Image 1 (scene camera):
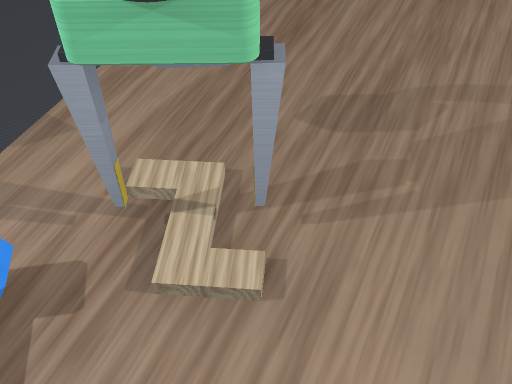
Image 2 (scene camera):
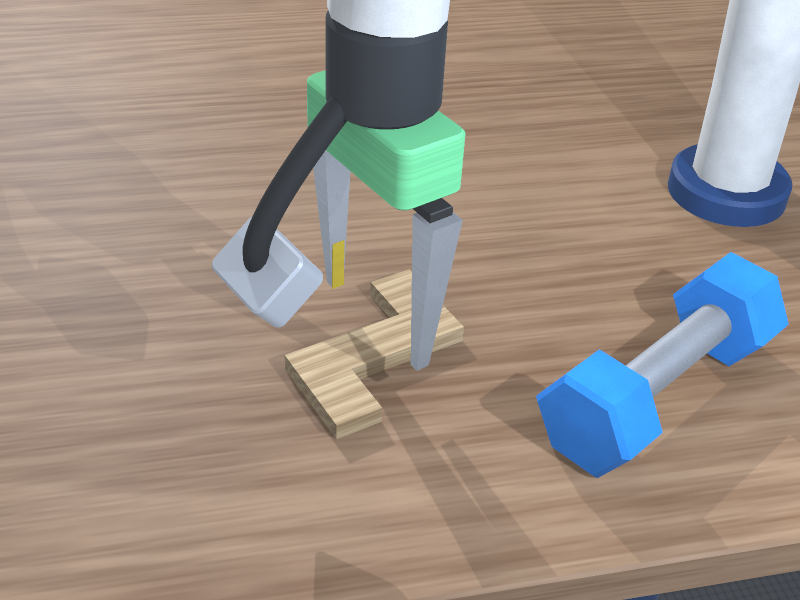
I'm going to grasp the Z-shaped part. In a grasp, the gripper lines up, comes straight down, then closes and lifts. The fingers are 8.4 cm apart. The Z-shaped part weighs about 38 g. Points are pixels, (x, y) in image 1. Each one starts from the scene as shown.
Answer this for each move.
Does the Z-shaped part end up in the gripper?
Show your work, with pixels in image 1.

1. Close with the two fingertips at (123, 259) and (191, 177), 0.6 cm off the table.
Way in: a finger hits the Z-shaped part at (185, 169).
Answer: No.

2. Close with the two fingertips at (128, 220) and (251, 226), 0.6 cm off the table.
Way in: clear.
The fingers overlap it by 0.5 cm from their tips.
Width at the pads: 2.9 cm
Once gripped, the pads press on it head-on.
Weight: about 38 g
Center of mass: (192, 222), 0.1 cm horizontally from the middle of where it's gripped
The pads can hold that.
Answer: Yes.

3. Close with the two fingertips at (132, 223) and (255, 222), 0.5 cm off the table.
Way in: clear.
The fingers overlap it by 0.7 cm from their tips.
Width at the pads: 2.9 cm
Once gripped, the pads press on it head-on.
Weight: about 38 g
Center of mass: (192, 222), 0.1 cm horizontally from the middle of where it's gripped
The pads can hold that.
Answer: Yes.

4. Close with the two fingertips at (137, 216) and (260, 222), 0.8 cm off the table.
Way in: clear.
The fingers overlap it by 0.4 cm from their tips.
Width at the pads: 2.9 cm
Once gripped, the pads press on it head-on.
Weight: about 38 g
Center of mass: (192, 222), 0.2 cm horizontally from the middle of where it's gripped
The pads can hold that.
Answer: Yes.

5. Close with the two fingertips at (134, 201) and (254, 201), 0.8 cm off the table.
Way in: clear.
The fingers overlap it by 0.4 cm from their tips.
Width at the pads: 2.9 cm
Once gripped, the pads press on it head-on.
Weight: about 38 g
Center of mass: (192, 222), 1.8 cm horizontally from the middle of where it's gripped
The pads can hold that.
Answer: Yes.
